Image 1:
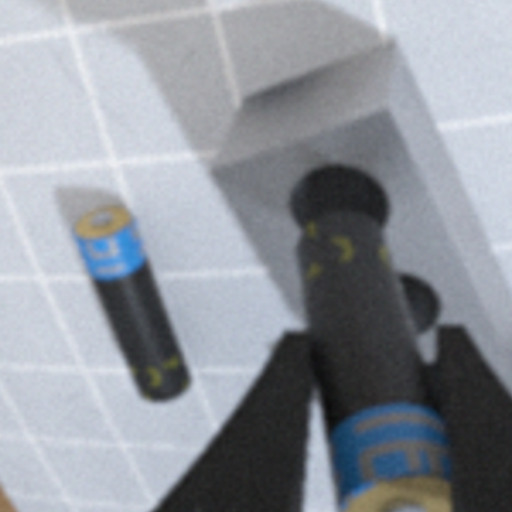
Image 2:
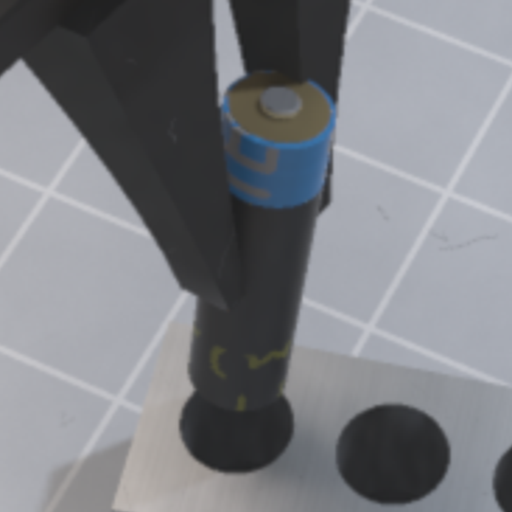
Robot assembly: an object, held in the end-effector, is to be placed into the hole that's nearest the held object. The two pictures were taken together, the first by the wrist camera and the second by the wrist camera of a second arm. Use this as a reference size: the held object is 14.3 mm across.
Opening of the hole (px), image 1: [339, 207]
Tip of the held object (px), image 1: [340, 247]
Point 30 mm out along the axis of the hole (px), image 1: [315, 326]
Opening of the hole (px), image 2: [236, 423]
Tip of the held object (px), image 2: [237, 374]
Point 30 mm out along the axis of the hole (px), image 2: [224, 313]
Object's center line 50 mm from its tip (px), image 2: [279, 106]
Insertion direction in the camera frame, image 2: [-0.04, 0.43, 0.90]
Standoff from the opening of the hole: 12 mm
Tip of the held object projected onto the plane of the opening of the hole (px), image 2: [241, 415]
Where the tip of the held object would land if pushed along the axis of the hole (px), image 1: [348, 206]
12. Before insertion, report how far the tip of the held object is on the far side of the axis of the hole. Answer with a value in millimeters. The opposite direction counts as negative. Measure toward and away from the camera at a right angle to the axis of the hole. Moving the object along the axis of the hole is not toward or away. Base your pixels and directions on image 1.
-1
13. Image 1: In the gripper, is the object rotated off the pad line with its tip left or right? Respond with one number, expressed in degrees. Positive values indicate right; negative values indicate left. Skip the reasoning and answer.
-9
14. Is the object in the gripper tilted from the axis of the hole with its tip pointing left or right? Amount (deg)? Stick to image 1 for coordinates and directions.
Left, 14°
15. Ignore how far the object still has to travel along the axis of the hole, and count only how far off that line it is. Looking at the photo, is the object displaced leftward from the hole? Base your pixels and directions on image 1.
No
